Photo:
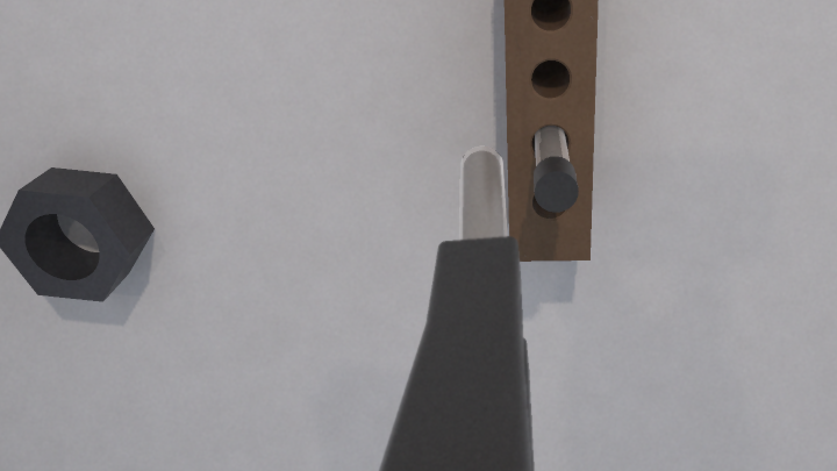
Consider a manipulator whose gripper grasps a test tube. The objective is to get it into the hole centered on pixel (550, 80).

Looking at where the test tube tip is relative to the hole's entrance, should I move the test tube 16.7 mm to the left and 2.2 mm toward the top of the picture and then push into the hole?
No. That move goes the wrong way. Tilt the test tube's tail end 3° to the left and 11° toward the top of the picture, pivoting on its tip. Move the test tube 16.7 mm to the right and 2.2 mm toward the top of the picture. Then guide it straight in.
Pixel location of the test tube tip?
[481, 162]
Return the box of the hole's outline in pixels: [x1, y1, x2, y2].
[531, 60, 569, 98]
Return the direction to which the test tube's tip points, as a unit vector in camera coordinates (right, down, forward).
[0.00, -0.62, 0.78]
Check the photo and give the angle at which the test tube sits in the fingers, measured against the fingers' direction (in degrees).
5°
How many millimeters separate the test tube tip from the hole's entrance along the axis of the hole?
Unclear when looking along the axis: about 54 to 77 mm. A side view would settle it.
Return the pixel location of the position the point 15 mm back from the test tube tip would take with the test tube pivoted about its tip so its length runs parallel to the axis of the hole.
[478, 190]
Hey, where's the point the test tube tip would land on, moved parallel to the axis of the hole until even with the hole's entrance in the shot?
[489, 87]
